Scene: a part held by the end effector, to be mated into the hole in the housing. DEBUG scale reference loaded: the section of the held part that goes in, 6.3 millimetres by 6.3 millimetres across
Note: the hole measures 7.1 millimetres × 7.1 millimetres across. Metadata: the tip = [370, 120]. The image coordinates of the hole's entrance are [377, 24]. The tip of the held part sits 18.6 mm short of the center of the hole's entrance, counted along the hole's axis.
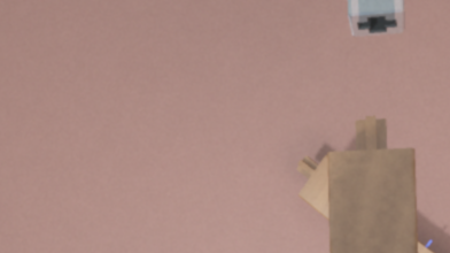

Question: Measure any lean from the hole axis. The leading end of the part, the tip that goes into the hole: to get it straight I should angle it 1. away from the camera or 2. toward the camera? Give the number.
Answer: 2
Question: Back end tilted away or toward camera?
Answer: toward
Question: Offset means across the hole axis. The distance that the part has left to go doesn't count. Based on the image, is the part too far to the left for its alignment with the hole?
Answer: Yes
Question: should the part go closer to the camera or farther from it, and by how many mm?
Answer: closer to the camera, 2.1 mm
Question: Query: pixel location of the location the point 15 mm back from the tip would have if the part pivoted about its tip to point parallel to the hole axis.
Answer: [373, 194]
